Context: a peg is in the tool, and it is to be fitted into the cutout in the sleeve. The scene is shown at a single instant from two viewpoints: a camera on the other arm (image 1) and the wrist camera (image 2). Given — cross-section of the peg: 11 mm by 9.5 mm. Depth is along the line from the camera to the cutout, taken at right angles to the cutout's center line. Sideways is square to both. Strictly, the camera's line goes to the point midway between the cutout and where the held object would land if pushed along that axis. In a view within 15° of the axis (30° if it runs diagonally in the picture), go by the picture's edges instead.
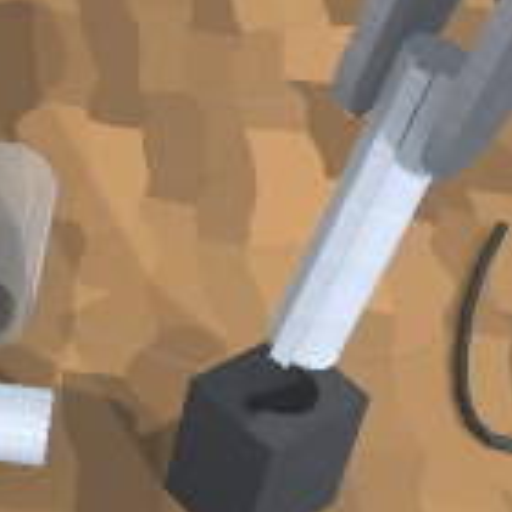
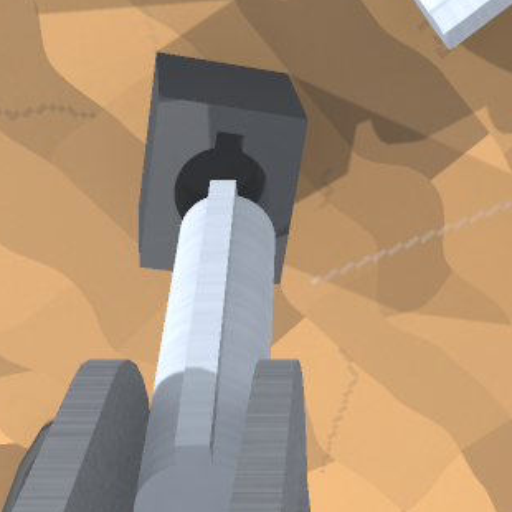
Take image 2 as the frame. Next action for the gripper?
Swing the peg's back end 7.5° to the right and 6.9° toward the viewer, pivoting on its tip. Roll it 12.1° clockwise, as seen from its back end. Move the peg 2.5 mm toward the viewer. Then push it straight in.
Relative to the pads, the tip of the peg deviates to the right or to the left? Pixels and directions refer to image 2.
Left
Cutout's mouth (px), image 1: (281, 387)
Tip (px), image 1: (302, 342)
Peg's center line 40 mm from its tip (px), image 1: (435, 76)
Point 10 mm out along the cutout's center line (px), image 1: (298, 327)
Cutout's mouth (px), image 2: (222, 194)
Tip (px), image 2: (227, 237)
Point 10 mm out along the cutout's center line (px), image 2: (228, 227)
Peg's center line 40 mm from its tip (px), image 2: (202, 490)
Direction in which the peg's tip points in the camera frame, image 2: [-0.05, -0.60, 0.80]
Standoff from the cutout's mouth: 6.1 mm
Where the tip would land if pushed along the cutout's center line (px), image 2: (224, 217)
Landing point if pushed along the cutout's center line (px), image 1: (291, 378)
